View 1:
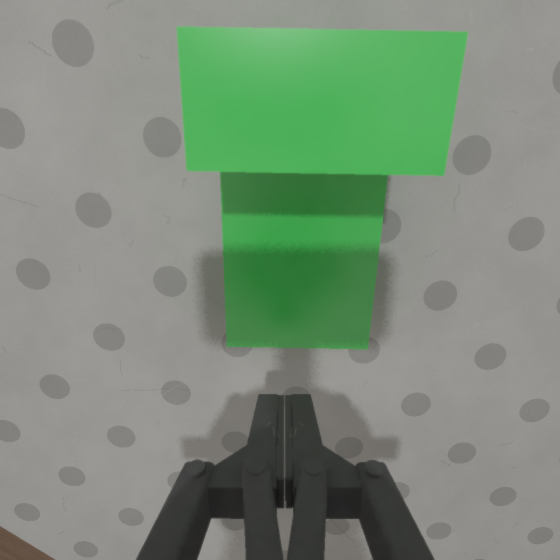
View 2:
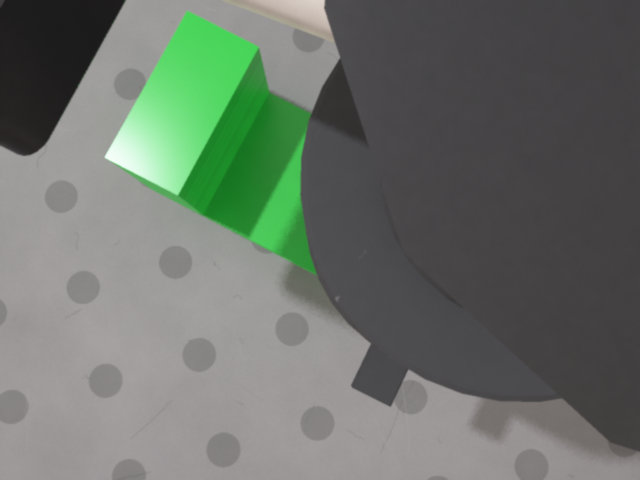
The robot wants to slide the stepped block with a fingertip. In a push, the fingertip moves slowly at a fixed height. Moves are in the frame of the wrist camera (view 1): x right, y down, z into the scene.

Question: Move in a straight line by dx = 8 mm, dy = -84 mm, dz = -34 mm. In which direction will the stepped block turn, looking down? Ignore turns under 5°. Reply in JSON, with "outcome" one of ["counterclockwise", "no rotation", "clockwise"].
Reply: {"outcome": "no rotation"}

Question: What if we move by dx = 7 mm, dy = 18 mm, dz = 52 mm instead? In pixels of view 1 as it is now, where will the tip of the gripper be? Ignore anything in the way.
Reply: (298, 410)

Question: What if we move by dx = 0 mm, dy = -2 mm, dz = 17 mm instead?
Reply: (284, 387)
